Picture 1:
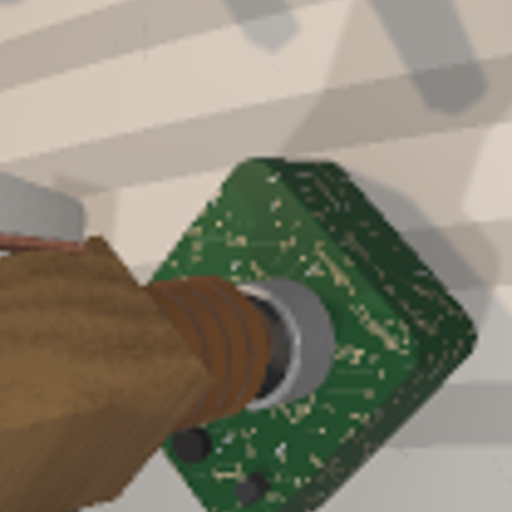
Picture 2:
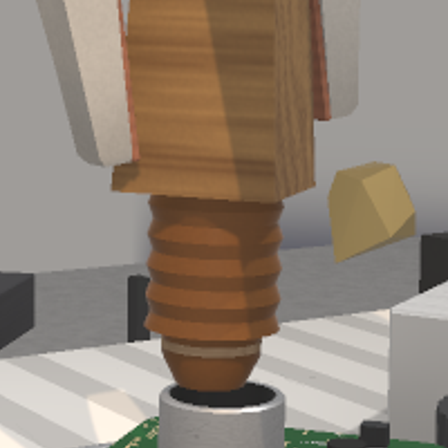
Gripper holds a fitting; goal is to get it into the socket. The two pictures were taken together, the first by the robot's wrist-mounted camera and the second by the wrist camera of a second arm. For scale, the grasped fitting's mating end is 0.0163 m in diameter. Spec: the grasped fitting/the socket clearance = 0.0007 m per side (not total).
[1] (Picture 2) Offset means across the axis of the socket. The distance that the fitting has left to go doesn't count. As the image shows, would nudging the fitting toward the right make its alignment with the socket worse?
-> No

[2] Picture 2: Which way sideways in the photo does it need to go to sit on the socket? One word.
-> right

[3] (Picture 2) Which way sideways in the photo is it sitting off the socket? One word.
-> left
